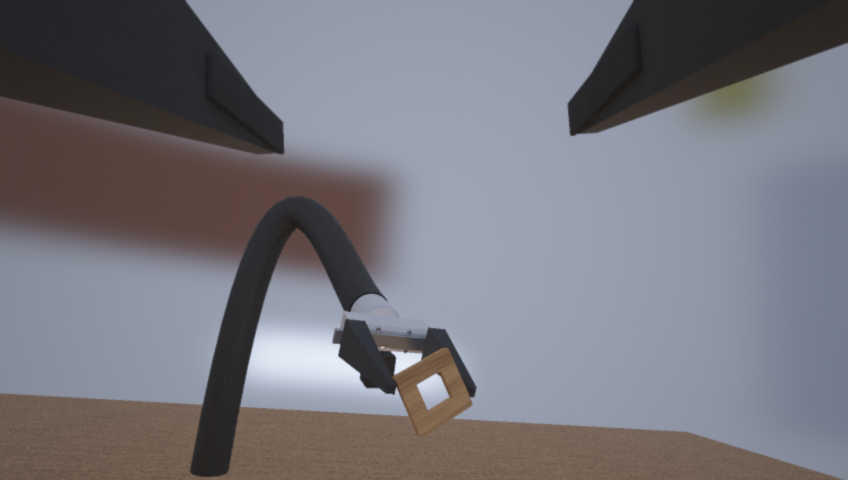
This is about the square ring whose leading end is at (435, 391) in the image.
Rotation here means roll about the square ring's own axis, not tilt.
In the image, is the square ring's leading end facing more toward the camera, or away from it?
toward

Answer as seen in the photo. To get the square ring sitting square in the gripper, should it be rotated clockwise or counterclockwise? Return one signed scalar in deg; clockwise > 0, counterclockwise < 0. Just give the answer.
30
